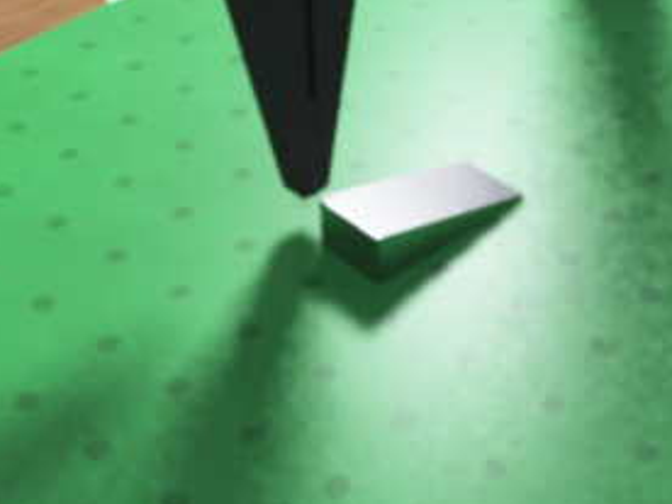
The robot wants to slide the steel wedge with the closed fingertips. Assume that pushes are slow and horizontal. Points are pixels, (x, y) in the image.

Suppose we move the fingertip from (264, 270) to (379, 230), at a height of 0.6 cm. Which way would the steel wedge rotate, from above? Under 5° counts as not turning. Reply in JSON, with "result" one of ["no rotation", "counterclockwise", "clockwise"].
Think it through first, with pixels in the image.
In the image, it goes mostly right.
The center of mass is at (406, 216).
The push's line passes through the center of mass.
Pushing right, through the center of mass, slides it with almost no turn.
Answer: {"result": "no rotation"}
